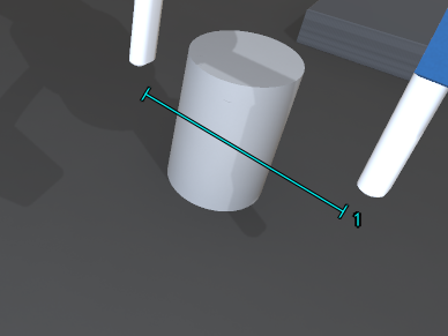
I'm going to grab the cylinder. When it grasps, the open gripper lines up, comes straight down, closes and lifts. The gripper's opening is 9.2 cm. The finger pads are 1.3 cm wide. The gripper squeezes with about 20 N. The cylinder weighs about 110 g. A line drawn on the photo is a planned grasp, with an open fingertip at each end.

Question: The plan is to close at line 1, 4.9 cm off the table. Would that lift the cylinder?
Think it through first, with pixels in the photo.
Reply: Open fingertips: (145, 94) and (343, 211)
Way in: clear.
The fingers overlap it by 2.1 cm from their tips.
They only catch its edge, so the first finger pushes it aside.
Answer: No.
